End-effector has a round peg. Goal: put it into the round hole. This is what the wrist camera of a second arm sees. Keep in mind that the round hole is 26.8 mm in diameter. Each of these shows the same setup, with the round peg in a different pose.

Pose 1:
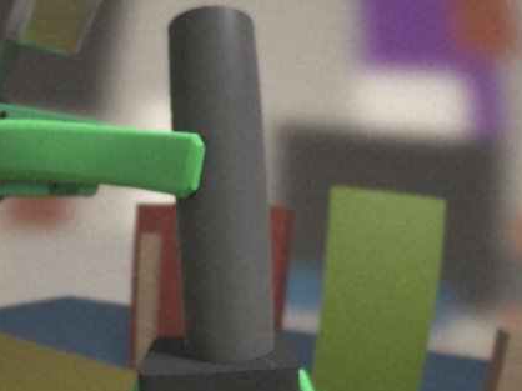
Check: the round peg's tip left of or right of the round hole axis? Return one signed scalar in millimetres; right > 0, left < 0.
0.0
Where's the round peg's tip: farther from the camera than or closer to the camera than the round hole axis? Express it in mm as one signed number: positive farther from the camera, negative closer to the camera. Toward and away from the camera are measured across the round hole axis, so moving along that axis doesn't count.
0.0

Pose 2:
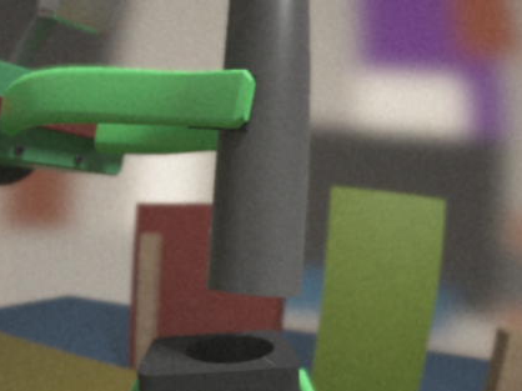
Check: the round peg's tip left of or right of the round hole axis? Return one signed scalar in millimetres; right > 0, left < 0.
7.5
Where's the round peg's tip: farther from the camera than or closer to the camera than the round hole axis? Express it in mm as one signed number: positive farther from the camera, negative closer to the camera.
-2.8

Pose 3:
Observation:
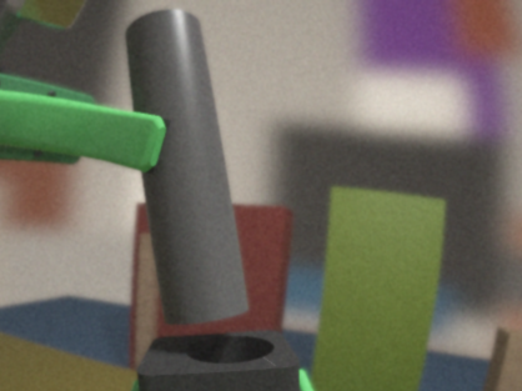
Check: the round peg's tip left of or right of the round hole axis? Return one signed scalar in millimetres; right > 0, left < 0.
-6.5
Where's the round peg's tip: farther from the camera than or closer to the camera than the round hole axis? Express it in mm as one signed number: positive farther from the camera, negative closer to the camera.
6.6

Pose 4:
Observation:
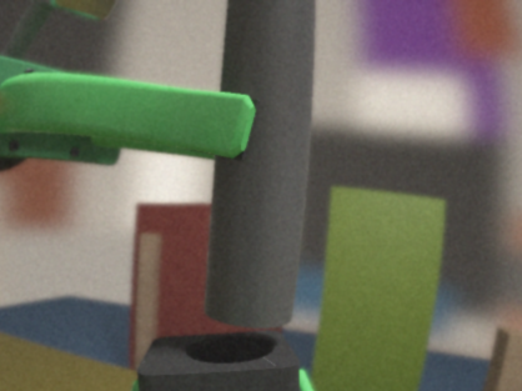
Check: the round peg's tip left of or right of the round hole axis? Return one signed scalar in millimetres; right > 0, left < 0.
6.0
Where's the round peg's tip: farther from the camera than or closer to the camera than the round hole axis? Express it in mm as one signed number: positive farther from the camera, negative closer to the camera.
2.3

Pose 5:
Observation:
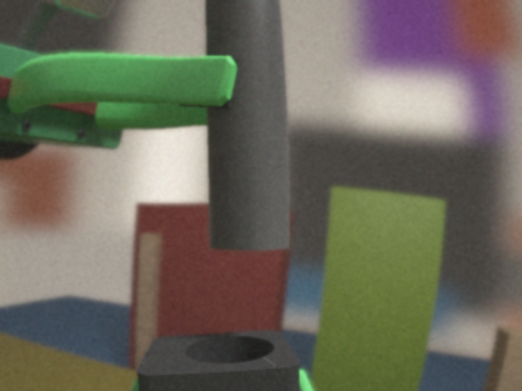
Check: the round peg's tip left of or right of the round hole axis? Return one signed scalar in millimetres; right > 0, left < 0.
7.7
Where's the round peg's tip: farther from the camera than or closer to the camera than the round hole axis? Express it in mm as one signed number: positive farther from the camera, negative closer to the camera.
16.3

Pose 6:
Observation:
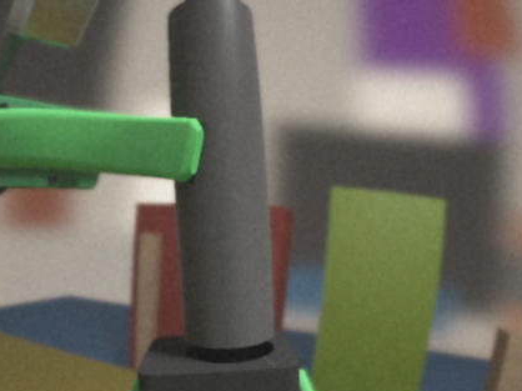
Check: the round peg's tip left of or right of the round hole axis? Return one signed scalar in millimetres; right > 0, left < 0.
0.0
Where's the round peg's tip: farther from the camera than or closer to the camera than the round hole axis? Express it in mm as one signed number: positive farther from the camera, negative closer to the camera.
0.0

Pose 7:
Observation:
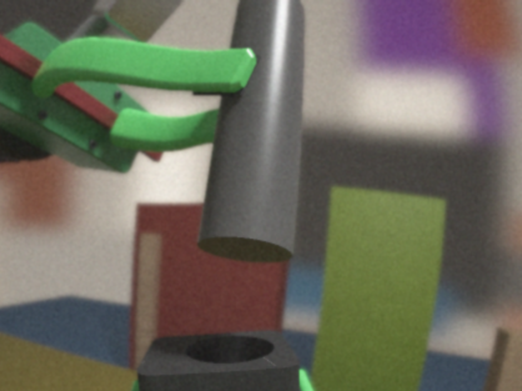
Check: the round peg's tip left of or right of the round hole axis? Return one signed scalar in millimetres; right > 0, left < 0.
5.7
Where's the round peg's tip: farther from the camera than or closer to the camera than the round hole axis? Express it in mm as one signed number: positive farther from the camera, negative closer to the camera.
-3.6

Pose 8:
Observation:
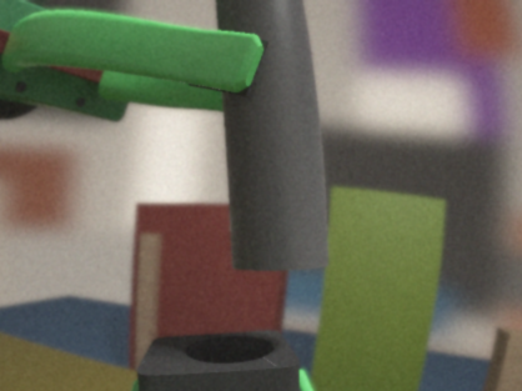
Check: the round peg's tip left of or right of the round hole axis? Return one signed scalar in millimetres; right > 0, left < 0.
15.4
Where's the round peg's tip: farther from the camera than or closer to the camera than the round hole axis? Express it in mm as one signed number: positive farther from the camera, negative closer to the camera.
-4.1
